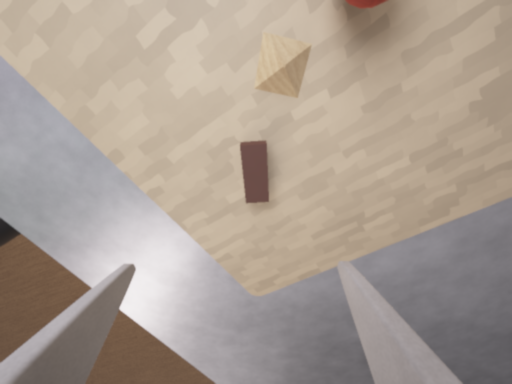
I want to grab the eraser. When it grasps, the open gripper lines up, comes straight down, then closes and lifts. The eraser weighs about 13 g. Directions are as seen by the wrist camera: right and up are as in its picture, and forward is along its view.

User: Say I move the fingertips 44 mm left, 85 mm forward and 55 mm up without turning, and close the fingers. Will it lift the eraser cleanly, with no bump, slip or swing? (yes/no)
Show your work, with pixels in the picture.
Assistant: Open fingertips: (145, 171) and (251, 169)
Their height above the table: 5 mm
Way in: a finger hits the eraser at (251, 175).
Answer: no

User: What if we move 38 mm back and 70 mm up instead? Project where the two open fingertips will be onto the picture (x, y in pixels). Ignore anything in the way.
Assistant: (54, 74) and (392, 70)

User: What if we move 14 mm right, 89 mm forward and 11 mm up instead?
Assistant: (209, 218) and (313, 217)
